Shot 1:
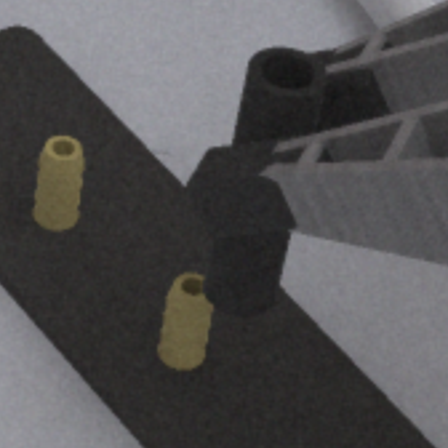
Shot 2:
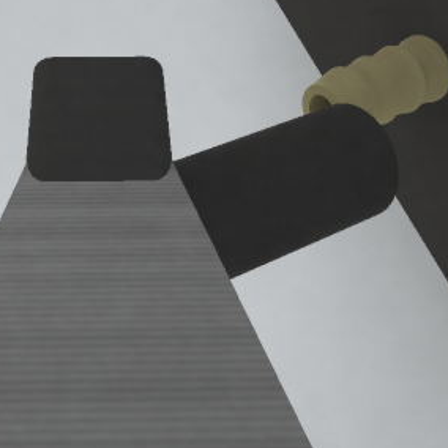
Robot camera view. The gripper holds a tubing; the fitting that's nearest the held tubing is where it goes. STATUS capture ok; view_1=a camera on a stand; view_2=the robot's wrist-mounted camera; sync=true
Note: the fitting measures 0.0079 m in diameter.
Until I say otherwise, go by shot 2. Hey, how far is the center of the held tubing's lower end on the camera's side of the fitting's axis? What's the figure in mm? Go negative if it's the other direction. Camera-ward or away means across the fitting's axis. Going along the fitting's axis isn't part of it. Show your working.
Shot 2: leading end at (354, 159), fitting at (321, 112)
Shot 1: leading end at (239, 292), fitting at (193, 286)
Let g be the gap along the axis, d the offset away from shot 2's camera, and s the offset downward in shot 2
s ≈ 5.9 mm
In shot 2 it looks -1.1 mm out along the axis: 0.79 g + 0.62 d - 0.02 s = -1.1
In shot 1 it looks 0.3 mm out along the axis: 0.71 g - 0.38 d - 0.59 s = 0.3
Solving: g = 2.7 mm, d = -5.0 mm
Answer: +5.0

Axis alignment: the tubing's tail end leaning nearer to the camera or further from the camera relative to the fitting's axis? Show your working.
Leading end at (354, 159)
10 mm back along its center line: (279, 189)
If it were straight, that would be at (278, 195)
The difference has a component of 3.1 px nearer to the camera
At about 5.9 px/mm, that's 3.1 / 5.9 = 0.5 mm
Its tail end leans asin(0.5 / 10) = 3° that way, so its leading end points further from the camera
Answer: nearer

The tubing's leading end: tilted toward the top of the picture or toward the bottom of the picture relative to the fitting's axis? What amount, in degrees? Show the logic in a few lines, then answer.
Leading end at (354, 159)
10 mm back along its center line: (279, 189)
If it were straight, that would be at (278, 195)
The difference has a component of 4.9 px toward the top of the picture
At about 10.44 px/mm, that's 4.9 / 10.44 = 0.5 mm
Its tail end leans asin(0.5 / 10) = 3° that way, so its leading end points toward the bottom of the picture
Answer: down, 3°
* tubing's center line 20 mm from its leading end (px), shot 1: (260, 196)
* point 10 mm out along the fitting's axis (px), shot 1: (200, 242)
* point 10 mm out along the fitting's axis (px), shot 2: (249, 143)
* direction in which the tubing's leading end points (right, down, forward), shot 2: [0.83, -0.30, 0.46]
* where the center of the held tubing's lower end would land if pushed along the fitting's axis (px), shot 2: (373, 151)
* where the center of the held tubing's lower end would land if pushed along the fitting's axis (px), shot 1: (236, 304)
